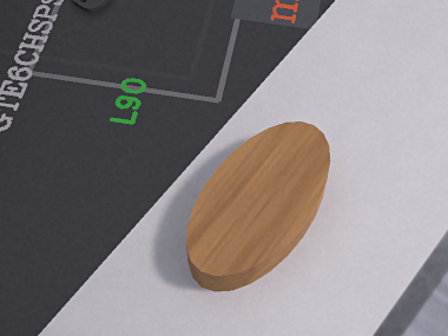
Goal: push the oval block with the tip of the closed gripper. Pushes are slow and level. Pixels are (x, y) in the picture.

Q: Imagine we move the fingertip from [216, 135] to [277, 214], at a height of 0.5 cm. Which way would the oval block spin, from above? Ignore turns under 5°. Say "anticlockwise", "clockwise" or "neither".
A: clockwise
